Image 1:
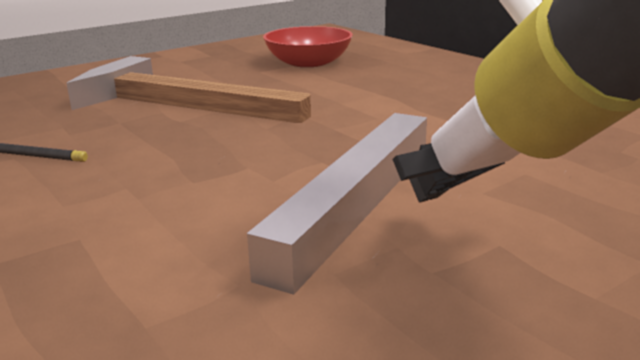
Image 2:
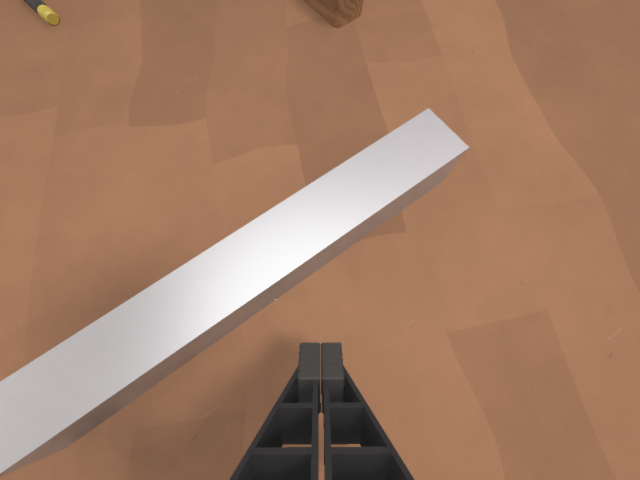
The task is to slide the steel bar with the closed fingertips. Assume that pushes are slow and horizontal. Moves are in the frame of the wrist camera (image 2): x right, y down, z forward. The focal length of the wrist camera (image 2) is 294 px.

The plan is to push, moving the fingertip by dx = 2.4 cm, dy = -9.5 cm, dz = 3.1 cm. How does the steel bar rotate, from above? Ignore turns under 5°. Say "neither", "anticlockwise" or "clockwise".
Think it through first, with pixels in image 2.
The push goes from (320, 359) to (369, 138).
In image 2, it goes mostly up.
The center of mass is at (258, 267). Projected to the push's height, it's at (255, 263).
The push's line passes right of the center of mass.
Pushing up, right of the center of mass, turns it counterclockwise.
Answer: anticlockwise
